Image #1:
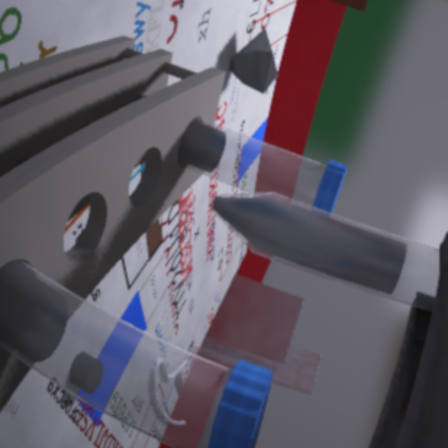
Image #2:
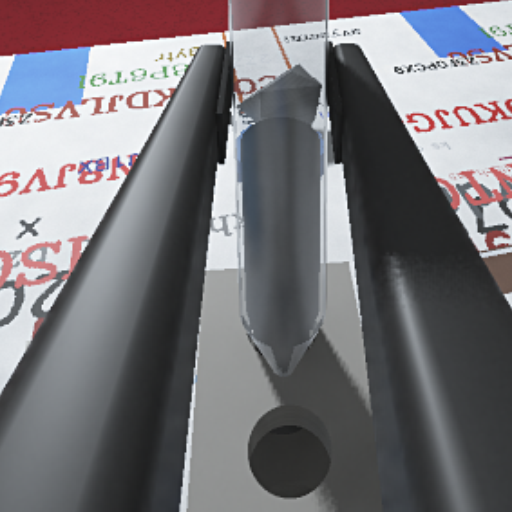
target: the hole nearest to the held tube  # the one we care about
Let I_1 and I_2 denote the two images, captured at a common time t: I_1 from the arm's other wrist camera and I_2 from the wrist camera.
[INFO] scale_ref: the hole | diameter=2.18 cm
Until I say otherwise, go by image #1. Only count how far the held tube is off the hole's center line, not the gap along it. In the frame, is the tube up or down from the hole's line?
It's up from the line in the frame.

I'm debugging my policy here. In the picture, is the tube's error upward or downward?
Upward

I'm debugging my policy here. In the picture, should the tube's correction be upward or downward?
Downward
